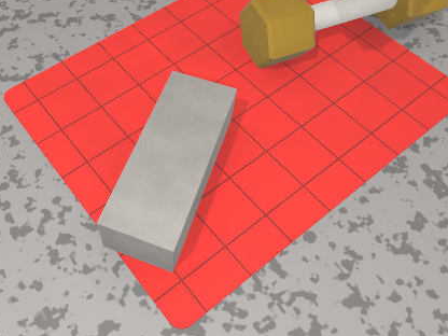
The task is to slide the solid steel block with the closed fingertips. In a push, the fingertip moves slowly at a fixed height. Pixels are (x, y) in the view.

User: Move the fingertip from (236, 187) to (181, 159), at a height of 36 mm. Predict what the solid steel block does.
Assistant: It slides along with almost no turn.
